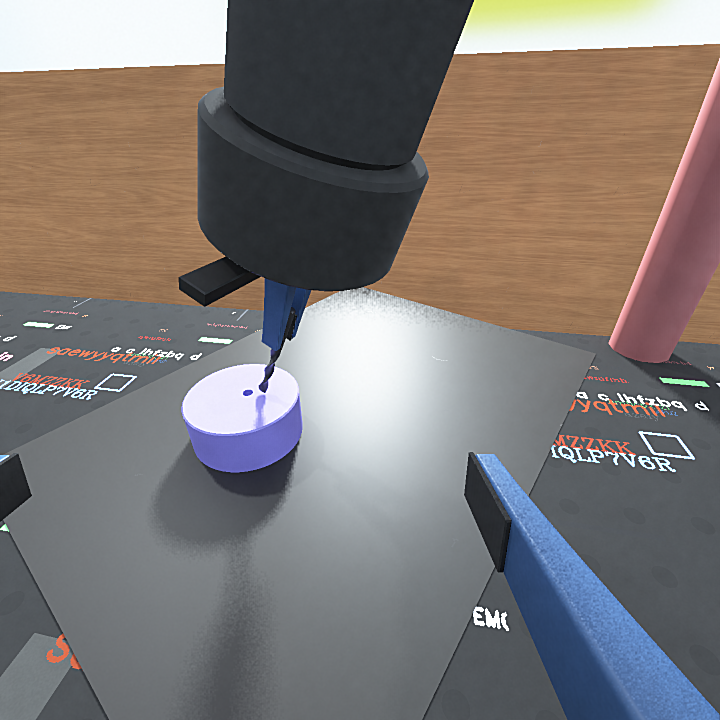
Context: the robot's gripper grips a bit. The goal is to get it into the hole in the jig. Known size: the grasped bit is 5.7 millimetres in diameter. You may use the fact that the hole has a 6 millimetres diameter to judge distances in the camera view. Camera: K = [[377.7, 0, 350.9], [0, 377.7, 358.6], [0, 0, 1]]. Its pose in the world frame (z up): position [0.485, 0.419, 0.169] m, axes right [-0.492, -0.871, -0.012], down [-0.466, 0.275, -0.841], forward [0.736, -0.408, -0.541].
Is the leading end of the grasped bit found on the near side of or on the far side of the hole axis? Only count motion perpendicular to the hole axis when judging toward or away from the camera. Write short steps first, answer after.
Lower end at (262, 389), hole at (247, 392)
Gap along the axis ≈ 2.1 mm
Pushed straight in, it lands at (262, 392)
Its miss has a component of 3.0 px to the near side
Scale that way ≈ 0.98 px/mm
Offset = 3.0 / 0.98 = 3.1 mm
Final answer: near side
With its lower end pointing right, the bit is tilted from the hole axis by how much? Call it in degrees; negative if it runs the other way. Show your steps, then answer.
Lower end at (262, 389)
50 mm back along its center line: (284, 325)
If it were straight, that would be at (248, 314)
The difference has a component of 32.6 px right
At about 1.93 px/mm, that's 32.6 / 1.93 = 16.9 mm
Its back end leans asin(16.9 / 50) = 20° that way, so its lower end points left
Final answer: -20
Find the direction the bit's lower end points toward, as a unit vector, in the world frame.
[0.27, 0.29, -0.92]
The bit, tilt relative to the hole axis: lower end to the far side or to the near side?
far side
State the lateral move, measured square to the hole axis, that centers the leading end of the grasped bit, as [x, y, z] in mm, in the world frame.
[4.6, 7.8, 0.0]
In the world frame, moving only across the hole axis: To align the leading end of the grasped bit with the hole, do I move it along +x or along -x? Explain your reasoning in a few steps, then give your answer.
Move right ≈ -8.5 mm, along [-0.19, -0.98, 0.00]
Move to the far side ≈ 3.0 mm, along [0.98, -0.19, 0.00]
x: -8.5 × -0.19 + 3.0 × 0.98 = 4.6 mm
Final answer: +x
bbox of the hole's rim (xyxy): [242, 389, 252, 395]
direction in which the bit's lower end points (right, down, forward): [-0.38, 0.73, 0.58]
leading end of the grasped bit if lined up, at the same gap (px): (247, 389)
